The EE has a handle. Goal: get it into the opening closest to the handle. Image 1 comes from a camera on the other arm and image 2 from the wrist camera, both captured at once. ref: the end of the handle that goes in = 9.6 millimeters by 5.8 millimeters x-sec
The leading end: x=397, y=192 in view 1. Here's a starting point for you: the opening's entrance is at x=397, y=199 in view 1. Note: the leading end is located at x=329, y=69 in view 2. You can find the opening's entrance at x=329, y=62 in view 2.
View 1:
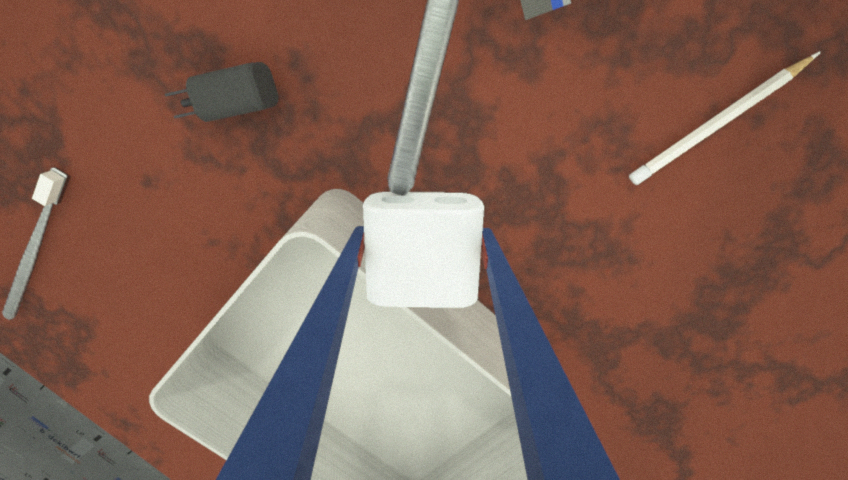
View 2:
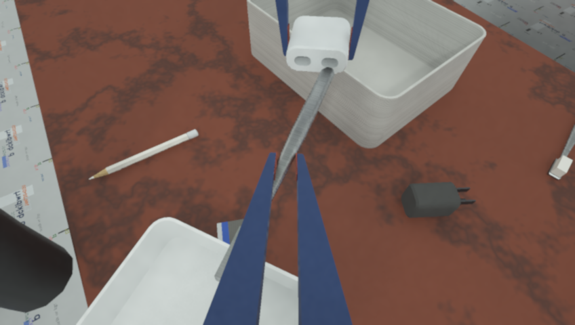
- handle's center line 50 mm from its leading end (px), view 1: x=433, y=43
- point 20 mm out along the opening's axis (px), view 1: x=397, y=141
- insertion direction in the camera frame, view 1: [-0.01, 0.92, 0.40]
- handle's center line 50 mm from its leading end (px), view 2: x=303, y=122
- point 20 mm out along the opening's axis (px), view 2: x=327, y=83
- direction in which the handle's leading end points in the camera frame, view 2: [0.37, -0.77, 0.51]
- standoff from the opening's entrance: 1 mm
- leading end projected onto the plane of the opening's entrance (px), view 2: x=329, y=68
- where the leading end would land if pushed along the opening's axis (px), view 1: x=397, y=195
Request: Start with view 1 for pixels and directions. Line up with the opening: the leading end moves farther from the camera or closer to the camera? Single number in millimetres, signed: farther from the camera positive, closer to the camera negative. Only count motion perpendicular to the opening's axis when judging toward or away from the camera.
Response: -5
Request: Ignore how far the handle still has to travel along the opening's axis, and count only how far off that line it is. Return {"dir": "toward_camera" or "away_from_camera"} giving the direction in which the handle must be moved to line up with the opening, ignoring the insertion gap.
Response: {"dir": "toward_camera"}
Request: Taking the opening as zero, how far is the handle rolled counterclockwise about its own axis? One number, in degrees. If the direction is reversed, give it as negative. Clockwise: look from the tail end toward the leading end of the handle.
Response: -4
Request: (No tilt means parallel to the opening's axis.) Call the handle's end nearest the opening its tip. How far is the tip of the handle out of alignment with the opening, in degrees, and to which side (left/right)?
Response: 13 degrees, left
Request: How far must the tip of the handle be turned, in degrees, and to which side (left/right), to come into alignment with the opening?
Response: 13 degrees, right
